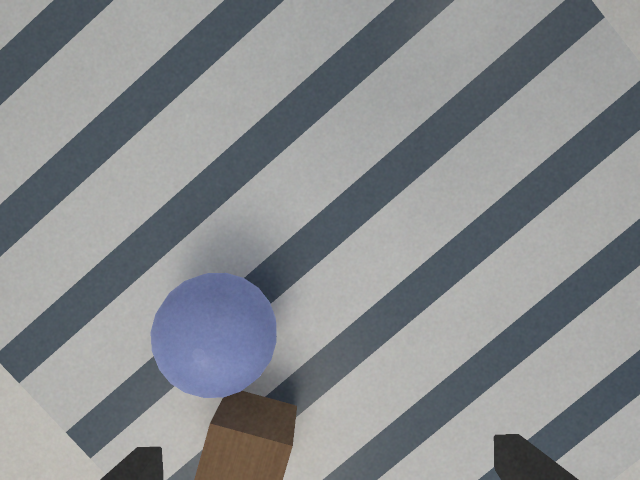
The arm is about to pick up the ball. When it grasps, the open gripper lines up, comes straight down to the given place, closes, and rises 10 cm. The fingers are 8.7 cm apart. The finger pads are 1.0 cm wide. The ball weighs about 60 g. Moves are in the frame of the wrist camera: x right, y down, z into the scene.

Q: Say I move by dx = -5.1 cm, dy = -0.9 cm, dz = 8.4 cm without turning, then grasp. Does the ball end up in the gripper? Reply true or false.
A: true
